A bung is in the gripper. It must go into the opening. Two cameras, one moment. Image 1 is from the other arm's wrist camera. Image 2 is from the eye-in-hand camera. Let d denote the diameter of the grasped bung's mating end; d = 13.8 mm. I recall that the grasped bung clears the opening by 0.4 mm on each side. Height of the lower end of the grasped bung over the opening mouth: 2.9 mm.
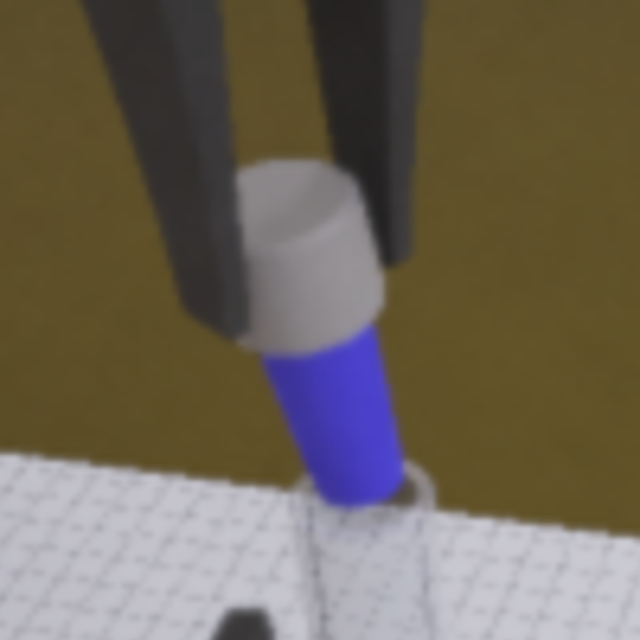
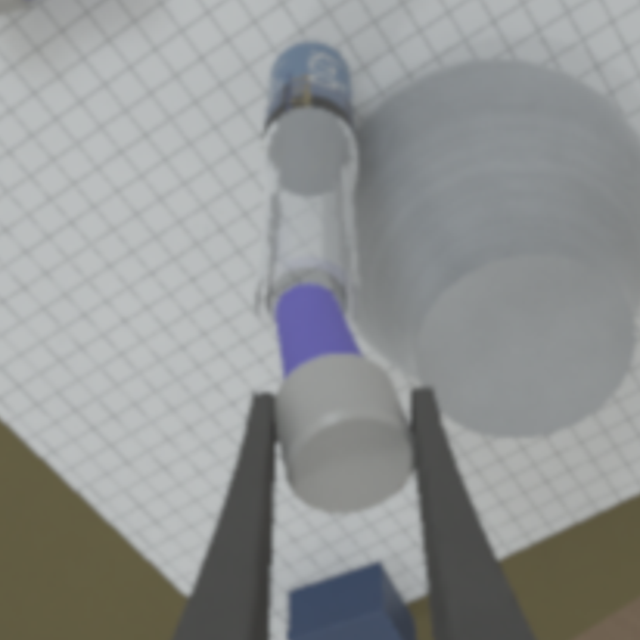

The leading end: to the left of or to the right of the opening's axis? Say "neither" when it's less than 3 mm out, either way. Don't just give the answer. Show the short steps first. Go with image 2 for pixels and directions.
Leading end at (306, 311), opening at (307, 303)
Gap along the axis ≈ 2.9 mm
Pushed straight in, it lands at (306, 303)
Its miss has a component of 0.2 px left
Scale that way ≈ 5.61 px/mm
Offset = 0.2 / 5.61 = 0.0 mm
Answer: neither

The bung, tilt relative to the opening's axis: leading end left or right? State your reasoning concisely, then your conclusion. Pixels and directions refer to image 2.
Leading end at (306, 311)
30 mm back along its center line: (336, 411)
If it were straight, that would be at (305, 412)
The difference has a component of 31.2 px right
At about 6.55 px/mm, that's 31.2 / 6.55 = 4.8 mm
Its back end leans asin(4.8 / 30) = 9° that way, so its leading end points left
Answer: left

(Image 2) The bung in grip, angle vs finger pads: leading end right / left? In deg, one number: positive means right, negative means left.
-9
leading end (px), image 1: (359, 478)
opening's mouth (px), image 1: (361, 497)
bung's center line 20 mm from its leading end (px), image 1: (322, 359)
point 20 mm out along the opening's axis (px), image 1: (346, 368)
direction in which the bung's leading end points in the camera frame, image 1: [0.08, 0.72, 0.69]
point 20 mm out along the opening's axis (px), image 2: (306, 365)
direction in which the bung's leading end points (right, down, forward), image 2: [-0.18, -0.54, 0.83]
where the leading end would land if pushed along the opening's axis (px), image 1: (361, 496)
